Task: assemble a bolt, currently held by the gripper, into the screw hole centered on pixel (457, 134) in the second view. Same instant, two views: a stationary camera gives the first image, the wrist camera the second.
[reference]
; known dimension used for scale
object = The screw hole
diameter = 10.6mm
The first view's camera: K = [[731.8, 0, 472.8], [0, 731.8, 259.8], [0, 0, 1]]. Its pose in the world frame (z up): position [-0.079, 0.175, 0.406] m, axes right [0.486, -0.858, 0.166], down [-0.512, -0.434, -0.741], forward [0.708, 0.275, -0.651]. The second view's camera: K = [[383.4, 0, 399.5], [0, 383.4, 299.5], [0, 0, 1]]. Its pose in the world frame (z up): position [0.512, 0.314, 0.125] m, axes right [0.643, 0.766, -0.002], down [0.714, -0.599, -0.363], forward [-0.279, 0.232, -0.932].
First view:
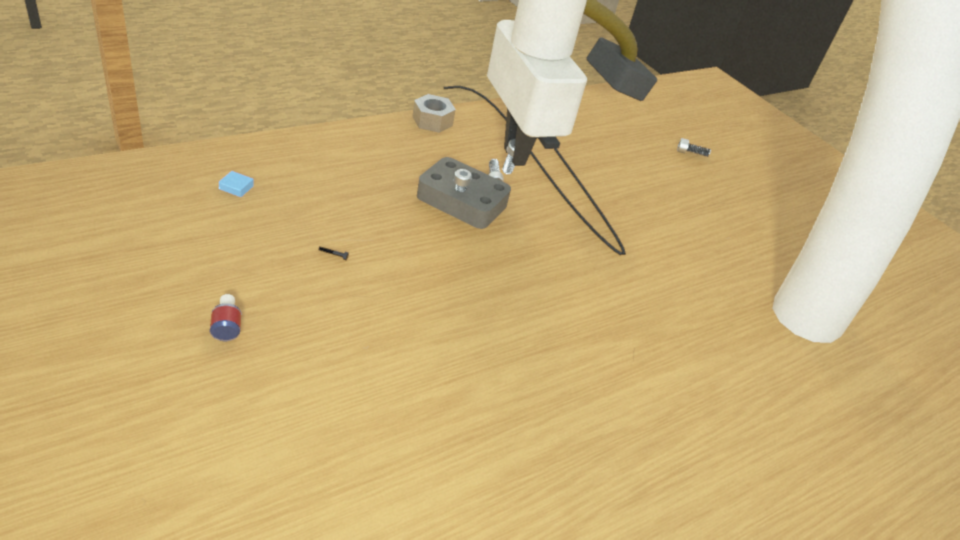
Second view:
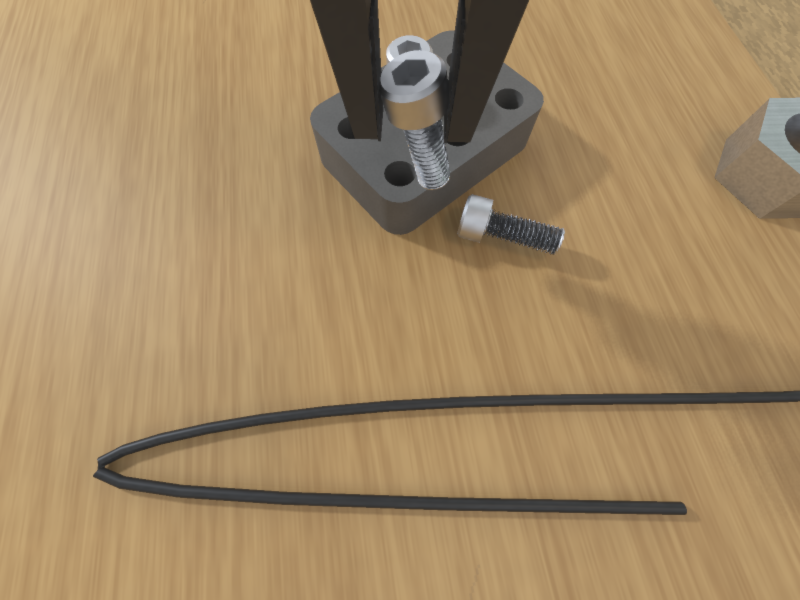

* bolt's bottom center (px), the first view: x=507, y=170
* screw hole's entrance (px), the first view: x=474, y=175
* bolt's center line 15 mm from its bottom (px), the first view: x=511, y=159
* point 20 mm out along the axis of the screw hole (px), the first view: x=478, y=158
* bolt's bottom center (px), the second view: x=434, y=177
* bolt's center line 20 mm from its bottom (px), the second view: x=422, y=124
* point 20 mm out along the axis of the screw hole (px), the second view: x=466, y=83
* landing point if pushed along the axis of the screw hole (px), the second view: x=431, y=199
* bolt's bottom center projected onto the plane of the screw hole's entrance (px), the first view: x=505, y=179
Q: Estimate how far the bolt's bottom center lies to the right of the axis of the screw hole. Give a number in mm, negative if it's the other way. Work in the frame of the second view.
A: -5.2
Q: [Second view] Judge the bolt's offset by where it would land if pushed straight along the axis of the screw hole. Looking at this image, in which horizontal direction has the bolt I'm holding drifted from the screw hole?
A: To the left.
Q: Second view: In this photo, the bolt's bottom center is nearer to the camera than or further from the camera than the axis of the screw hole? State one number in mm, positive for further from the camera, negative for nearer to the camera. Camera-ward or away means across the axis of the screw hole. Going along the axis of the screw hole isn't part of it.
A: -28.5
